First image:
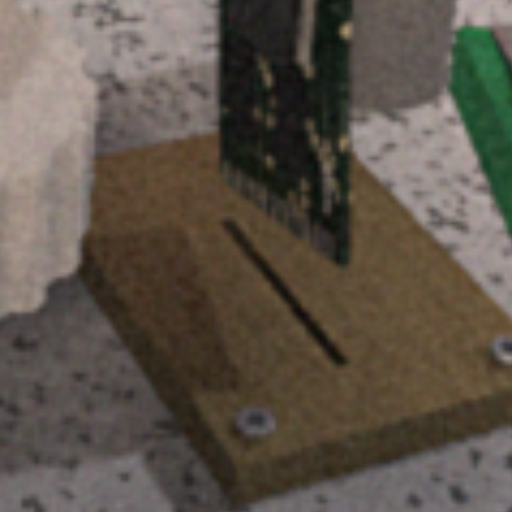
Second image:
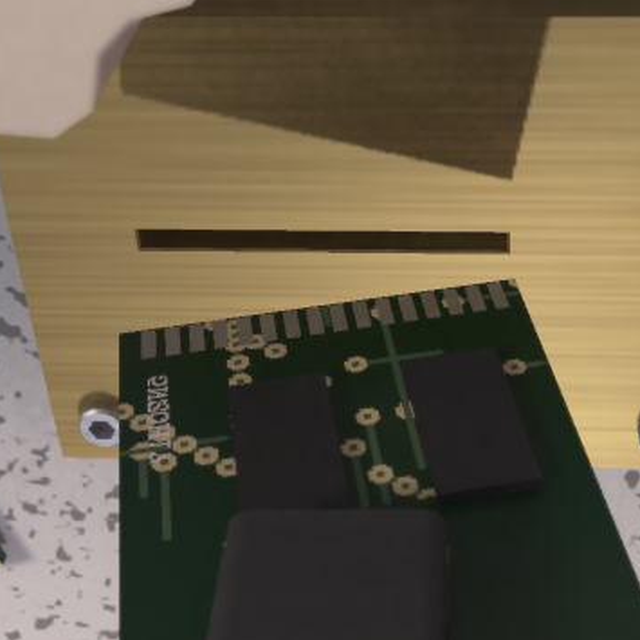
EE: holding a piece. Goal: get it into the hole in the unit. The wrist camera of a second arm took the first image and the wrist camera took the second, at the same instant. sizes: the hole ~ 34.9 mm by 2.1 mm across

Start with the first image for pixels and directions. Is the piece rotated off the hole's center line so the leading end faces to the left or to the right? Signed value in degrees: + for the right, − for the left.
7
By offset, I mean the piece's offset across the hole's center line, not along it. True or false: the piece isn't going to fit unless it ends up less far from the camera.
True
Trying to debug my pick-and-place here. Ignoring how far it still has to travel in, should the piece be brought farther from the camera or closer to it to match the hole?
Closer
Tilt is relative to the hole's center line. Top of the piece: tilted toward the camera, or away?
Away
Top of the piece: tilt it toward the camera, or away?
Toward
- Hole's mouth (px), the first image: (280, 287)
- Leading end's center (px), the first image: (281, 221)
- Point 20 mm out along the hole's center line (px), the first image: (294, 174)
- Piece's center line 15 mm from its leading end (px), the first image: (280, 122)
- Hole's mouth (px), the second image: (321, 241)
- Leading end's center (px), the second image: (321, 311)
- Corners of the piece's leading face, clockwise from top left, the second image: (119, 332), (514, 277), (513, 291), (121, 346)
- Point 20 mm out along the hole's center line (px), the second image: (292, 382)
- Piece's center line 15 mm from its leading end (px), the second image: (345, 429)
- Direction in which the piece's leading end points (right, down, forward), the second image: [-0.20, -0.53, 0.82]
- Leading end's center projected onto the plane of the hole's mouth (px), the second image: (335, 239)
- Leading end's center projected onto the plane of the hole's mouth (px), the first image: (274, 282)
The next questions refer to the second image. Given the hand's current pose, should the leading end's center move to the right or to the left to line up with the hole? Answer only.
Left
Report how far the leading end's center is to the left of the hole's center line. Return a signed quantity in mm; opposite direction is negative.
-1.2
